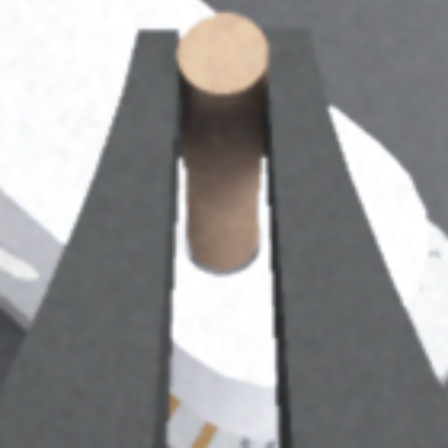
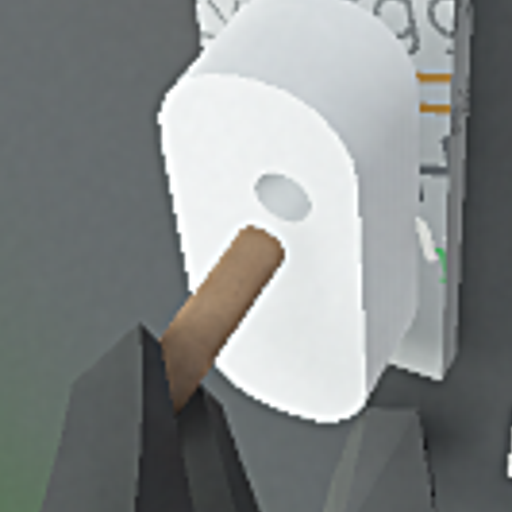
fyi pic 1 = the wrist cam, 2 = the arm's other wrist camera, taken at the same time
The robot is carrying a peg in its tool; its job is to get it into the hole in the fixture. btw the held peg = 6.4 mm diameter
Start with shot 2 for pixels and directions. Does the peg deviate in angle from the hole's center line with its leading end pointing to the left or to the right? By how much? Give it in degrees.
0°
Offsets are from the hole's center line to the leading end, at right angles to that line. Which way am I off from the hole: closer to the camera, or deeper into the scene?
Closer to the camera.
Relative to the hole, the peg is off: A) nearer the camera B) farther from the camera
A
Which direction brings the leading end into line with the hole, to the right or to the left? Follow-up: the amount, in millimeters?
Left, 1 mm
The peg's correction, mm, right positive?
-1 mm
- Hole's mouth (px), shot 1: [222, 237]
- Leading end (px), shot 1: [222, 235]
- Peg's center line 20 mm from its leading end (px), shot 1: [222, 139]
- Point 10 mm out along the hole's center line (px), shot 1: [222, 195]
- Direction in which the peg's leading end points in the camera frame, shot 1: [-0.01, 0.47, 0.88]
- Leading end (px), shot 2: [261, 246]
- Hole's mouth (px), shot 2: [282, 197]
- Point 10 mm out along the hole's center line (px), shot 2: [244, 250]
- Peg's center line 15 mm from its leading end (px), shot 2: [198, 335]
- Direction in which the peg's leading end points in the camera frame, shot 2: [0.53, -0.70, 0.47]
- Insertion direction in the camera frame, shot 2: [0.53, -0.70, 0.47]
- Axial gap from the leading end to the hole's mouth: 11 mm
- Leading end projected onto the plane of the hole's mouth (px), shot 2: [303, 186]
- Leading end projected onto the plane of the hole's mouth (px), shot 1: [222, 280]
